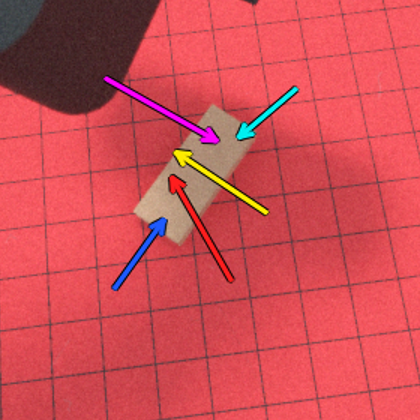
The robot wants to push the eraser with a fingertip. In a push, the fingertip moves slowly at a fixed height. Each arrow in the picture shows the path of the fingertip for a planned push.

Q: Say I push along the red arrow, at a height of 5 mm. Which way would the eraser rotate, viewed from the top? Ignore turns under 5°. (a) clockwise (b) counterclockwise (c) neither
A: a
